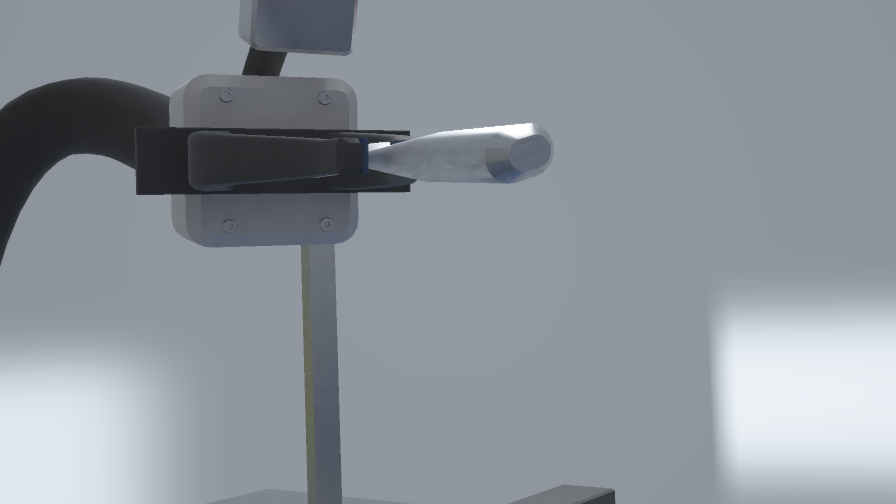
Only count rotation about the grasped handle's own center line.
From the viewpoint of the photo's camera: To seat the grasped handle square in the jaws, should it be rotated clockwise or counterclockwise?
Clockwise
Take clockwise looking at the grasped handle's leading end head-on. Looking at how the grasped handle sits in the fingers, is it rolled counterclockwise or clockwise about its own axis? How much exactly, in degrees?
Counterclockwise, 15.4°
